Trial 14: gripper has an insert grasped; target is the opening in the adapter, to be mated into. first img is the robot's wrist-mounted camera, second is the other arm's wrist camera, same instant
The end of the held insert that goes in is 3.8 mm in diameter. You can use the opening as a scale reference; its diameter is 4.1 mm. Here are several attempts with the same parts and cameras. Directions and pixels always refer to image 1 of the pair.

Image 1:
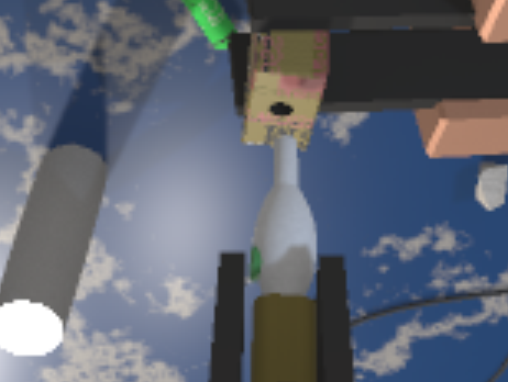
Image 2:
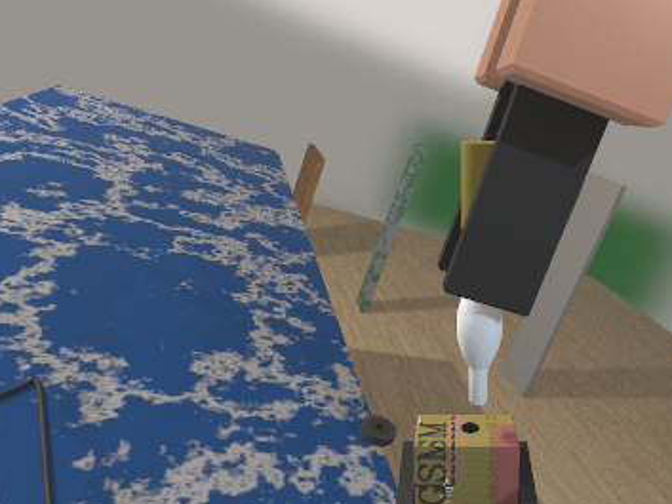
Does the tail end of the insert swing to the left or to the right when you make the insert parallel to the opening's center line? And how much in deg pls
2° left
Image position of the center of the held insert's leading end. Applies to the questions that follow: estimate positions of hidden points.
(285, 141)

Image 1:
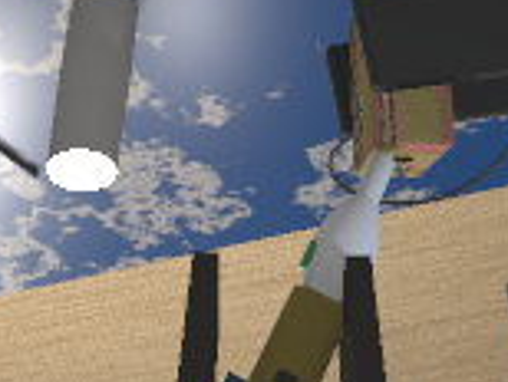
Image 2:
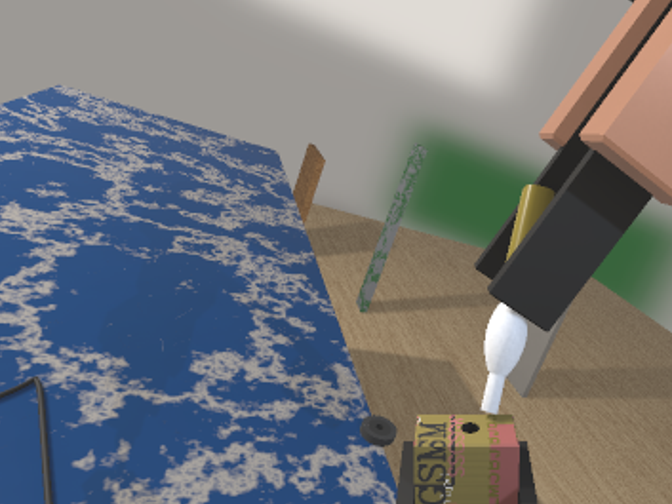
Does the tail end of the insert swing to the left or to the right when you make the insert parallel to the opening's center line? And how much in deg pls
22° right
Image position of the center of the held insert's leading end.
(384, 160)

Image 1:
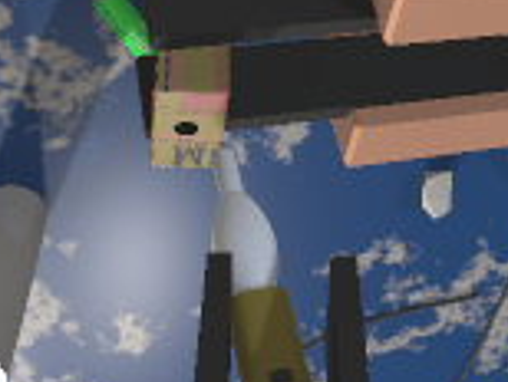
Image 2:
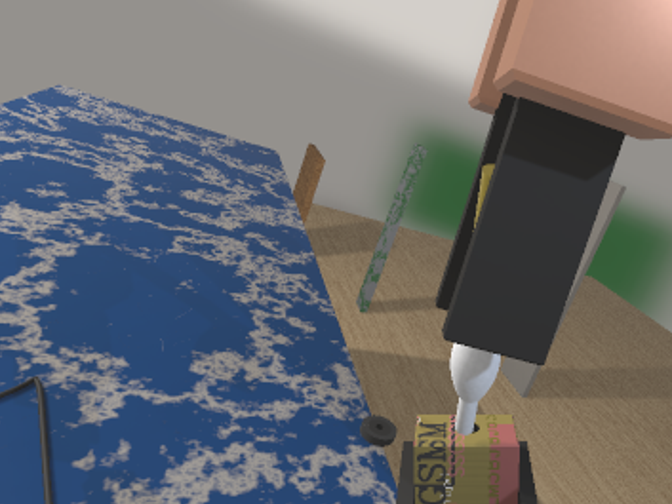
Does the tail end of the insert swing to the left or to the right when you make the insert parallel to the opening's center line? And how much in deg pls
11° left
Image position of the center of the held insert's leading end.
(222, 155)

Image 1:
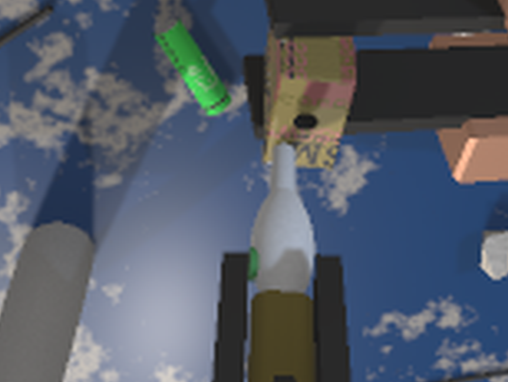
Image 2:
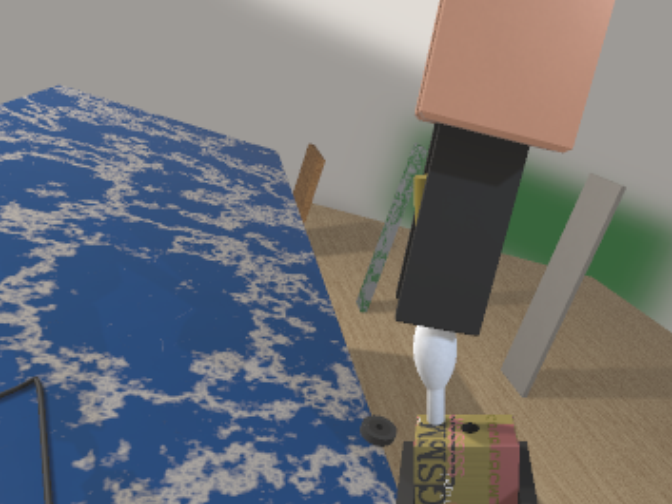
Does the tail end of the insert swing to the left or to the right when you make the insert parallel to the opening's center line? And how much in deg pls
0°
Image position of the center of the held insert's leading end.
(283, 150)
